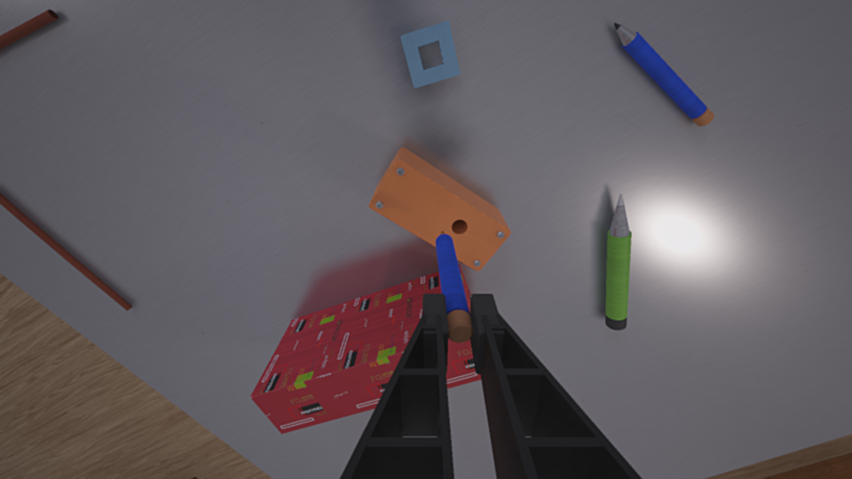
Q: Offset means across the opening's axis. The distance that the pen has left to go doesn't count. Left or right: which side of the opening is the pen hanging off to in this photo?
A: left

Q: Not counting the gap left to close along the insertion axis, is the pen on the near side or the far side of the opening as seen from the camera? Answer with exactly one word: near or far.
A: near

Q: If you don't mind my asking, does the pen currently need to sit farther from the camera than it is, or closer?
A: farther

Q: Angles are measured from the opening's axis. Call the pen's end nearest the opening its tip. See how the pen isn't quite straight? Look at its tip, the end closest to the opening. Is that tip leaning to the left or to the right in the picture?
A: Left

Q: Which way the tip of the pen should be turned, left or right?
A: It should be turned to the right.

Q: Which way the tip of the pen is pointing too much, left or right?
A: It points too much to the left.
